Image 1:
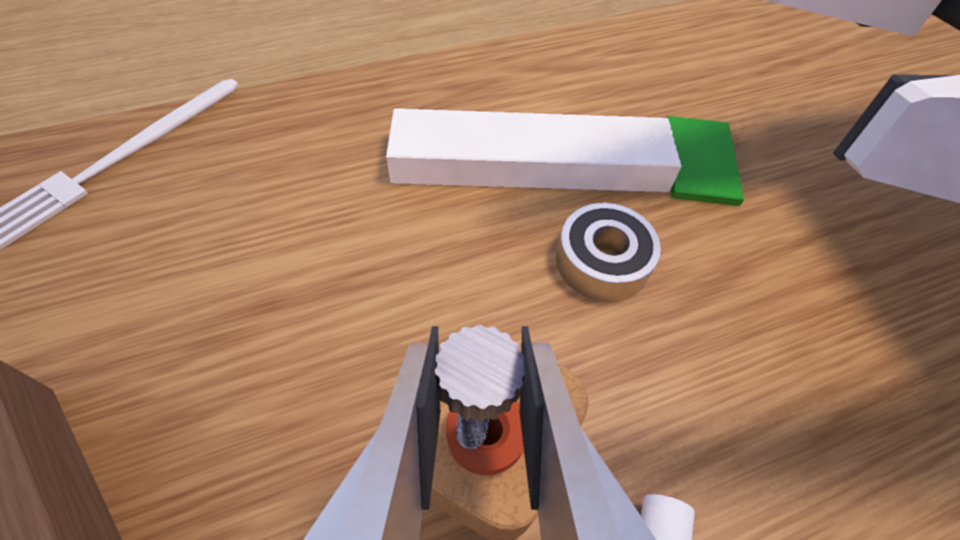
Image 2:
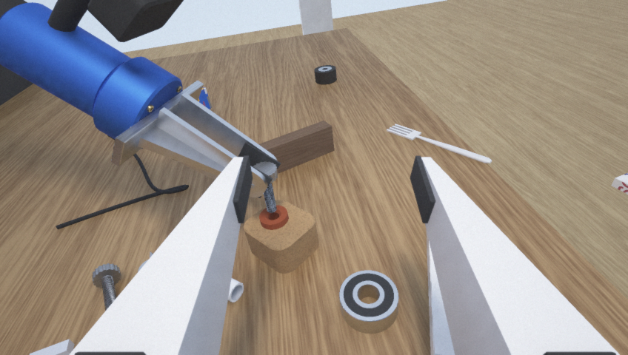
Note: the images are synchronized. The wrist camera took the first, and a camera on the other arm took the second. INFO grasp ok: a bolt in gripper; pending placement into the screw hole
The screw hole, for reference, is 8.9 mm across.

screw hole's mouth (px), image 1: [487, 427]
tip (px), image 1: [470, 434]
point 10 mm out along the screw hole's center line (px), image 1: [488, 415]
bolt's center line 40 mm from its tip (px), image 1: [480, 367]
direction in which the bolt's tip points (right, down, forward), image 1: [-0.06, 0.61, 0.79]
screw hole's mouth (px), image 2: [273, 214]
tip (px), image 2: [271, 209]
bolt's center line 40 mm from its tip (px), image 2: [264, 170]
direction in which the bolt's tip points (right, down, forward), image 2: [0.06, 0.77, 0.63]
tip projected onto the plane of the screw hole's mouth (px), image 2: [272, 210]
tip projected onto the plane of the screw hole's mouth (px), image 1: [470, 436]

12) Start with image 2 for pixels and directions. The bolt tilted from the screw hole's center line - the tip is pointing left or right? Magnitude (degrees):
left, 2°

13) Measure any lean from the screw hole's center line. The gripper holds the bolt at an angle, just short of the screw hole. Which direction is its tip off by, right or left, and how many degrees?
Left, 2 degrees

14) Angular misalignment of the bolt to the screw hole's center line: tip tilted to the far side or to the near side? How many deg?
far side, 3°

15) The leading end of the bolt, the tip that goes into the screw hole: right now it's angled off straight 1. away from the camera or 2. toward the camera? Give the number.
1

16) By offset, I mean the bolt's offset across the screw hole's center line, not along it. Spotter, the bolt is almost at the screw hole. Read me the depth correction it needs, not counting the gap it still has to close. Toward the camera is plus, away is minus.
+5.1 mm

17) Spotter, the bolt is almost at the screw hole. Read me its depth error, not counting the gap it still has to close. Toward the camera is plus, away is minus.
-5.1 mm
